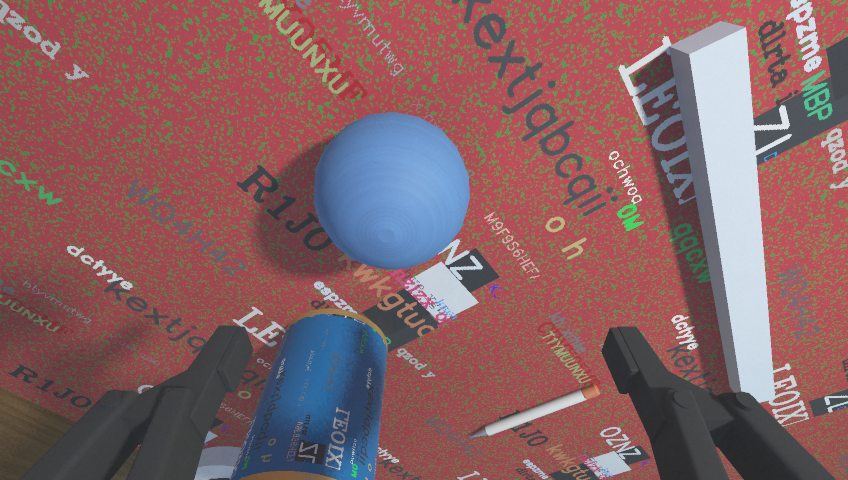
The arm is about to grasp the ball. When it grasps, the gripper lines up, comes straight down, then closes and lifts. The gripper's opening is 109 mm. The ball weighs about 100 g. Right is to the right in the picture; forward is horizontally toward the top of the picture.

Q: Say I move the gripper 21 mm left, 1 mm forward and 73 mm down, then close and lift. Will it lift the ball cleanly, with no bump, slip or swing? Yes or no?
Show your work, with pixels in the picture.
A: Open fingertips: (260, 211) and (501, 211)
Their height above the table: 39 mm
Way in: clear.
The fingers overlap it by 30 mm from their tips.
Width at the pads: 67 mm
Once gripped, the pads press on it about 15° from head-on.
Weight: about 100 g
Center of mass: (392, 192), 7 mm horizontally from the middle of where it's gripped
The pads can hold that.
Answer: Yes

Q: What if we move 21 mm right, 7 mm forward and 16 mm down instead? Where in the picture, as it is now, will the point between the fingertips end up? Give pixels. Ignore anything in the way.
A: (491, 286)

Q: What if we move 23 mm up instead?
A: (426, 405)
